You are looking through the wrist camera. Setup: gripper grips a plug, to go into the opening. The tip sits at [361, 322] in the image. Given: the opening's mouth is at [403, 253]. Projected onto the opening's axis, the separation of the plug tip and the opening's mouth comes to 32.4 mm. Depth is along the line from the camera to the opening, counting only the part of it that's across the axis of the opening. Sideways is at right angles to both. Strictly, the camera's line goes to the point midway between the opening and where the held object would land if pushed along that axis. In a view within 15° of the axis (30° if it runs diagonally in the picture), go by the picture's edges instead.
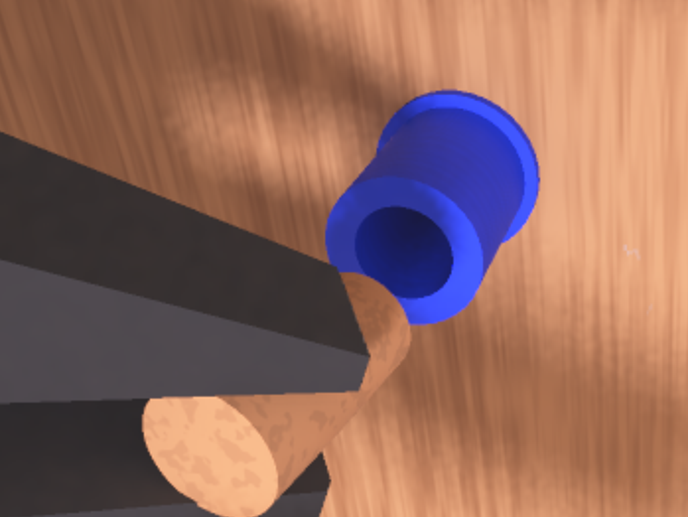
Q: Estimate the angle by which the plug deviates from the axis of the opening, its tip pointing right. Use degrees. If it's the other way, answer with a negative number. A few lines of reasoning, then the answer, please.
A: Tip at [361, 322]
20 mm back along its center line: [256, 413]
If it were straight, that would be at [294, 423]
The difference has a component of 36.6 px left
At about 10.54 px/mm, that's 36.6 / 10.54 = 3.5 mm
Its back end leans asin(3.5 / 20) = 10° that way, so its tip points right
So: 10

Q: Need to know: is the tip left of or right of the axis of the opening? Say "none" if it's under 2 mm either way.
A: none

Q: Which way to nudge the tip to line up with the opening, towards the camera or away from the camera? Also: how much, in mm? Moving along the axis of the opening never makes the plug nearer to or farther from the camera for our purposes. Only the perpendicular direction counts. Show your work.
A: Tip at [361, 322], opening at [403, 253]
Gap along the axis ≈ 32.4 mm
Pushed straight in, it lands at [439, 205]
Its miss has a component of 59.9 px towards the camera
Scale that way ≈ 6.18 px/mm
Offset = 59.9 / 6.18 = 9.7 mm
So: 9.7 mm away

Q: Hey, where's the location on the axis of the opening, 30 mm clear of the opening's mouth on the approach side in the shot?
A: [328, 365]
